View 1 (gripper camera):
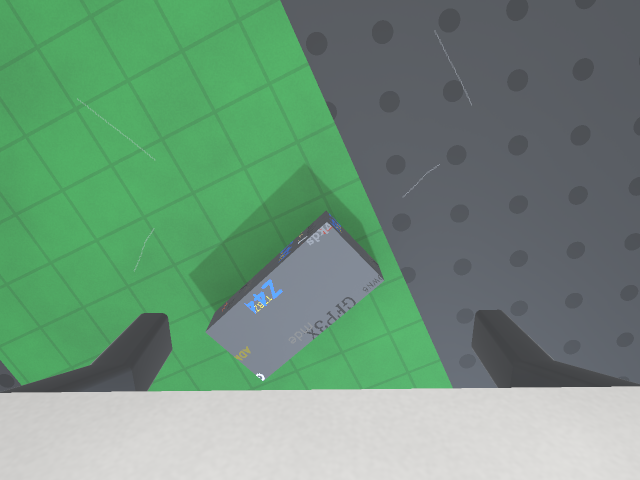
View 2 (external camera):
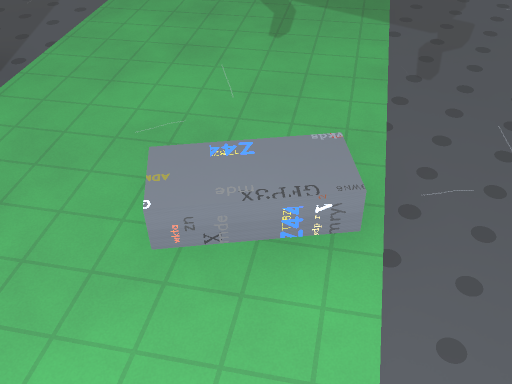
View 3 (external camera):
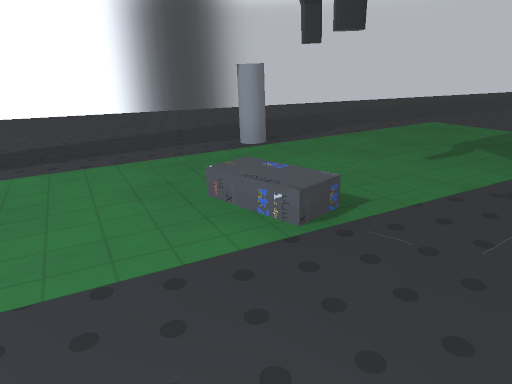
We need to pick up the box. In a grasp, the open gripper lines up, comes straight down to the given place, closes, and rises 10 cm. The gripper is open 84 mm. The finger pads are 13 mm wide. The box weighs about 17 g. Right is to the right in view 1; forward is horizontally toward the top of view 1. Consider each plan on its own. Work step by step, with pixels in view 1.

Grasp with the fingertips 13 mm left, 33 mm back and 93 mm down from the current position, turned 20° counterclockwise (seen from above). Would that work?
Open fingertips: (221, 319) and (372, 267)
Their height above the table: 5 mm
Way in: a finger hits the box at (210, 327).
Answer: No

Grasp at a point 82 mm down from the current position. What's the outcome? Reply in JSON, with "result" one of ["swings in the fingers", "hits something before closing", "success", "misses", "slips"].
Open fingertips: (230, 240) and (410, 238)
Their height above the table: 16 mm
Way in: clear.
The fingers overlap it by 5 mm from their tips.
They meet a corner or a slope.
That's too steep for friction to hold.
Answer: {"result": "slips"}

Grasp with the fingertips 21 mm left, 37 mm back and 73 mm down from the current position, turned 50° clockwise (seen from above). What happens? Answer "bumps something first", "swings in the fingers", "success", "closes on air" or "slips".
Open fingertips: (213, 255) and (333, 375)
Their height above the table: 24 mm
Way in: clear.
Between the pads: nothing. They close 4 mm short of it.
Answer: closes on air

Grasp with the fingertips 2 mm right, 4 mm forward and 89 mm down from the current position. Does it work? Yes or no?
Open fingertips: (237, 227) and (412, 225)
Their height above the table: 9 mm
Way in: clear.
The fingers overlap it by 12 mm from their tips.
They meet a corner or a slope.
That's too steep for friction to hold.
Answer: No

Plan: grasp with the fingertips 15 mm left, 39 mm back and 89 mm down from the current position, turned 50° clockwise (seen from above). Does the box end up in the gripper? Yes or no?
Open fingertips: (233, 248) and (342, 359)
Their height above the table: 9 mm
Way in: clear.
The fingers overlap it by 12 mm from their tips.
Width at the pads: 40 mm
Once gripped, the pads press on it head-on.
Weight: about 17 g
Center of mass: (294, 297), 6 mm horizontally from the middle of where it's gripped
The pads can hold that.
Answer: Yes

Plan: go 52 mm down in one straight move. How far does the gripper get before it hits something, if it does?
Path of the gripper's tip: (321, 331) to (320, 262)
Height above the table: 98 mm to 45 mm
Nothing is in the way.
Answer: All the way

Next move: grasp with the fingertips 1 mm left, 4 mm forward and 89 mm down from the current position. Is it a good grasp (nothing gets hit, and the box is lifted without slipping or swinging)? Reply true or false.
Open fingertips: (229, 228) and (404, 226)
Their height above the table: 9 mm
Way in: clear.
The fingers overlap it by 12 mm from their tips.
They meet a corner or a slope.
That's too steep for friction to hold.
Answer: false

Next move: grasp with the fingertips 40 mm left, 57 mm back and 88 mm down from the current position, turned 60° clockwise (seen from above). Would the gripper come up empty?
Open fingertips: (195, 275) and (286, 395)
Their height above the table: 10 mm
Way in: clear.
The fingers overlap it by 11 mm from their tips.
Width at the pads: 40 mm
Once gripped, the pads press on it about 5° from head-on.
Weight: about 17 g
Center of mass: (294, 297), 37 mm horizontally from the middle of where it's gripped
The pads can hold that.
Answer: No
